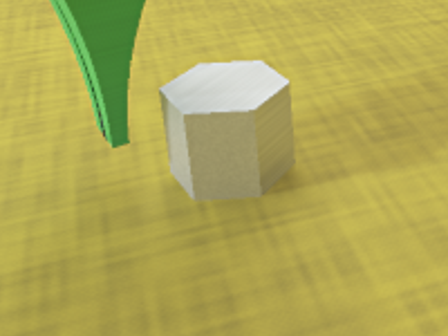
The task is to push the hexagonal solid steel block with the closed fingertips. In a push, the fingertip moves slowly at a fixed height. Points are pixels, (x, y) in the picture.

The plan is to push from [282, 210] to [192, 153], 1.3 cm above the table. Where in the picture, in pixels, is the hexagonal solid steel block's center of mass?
[229, 127]

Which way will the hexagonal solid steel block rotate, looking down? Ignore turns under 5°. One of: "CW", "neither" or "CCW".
CW
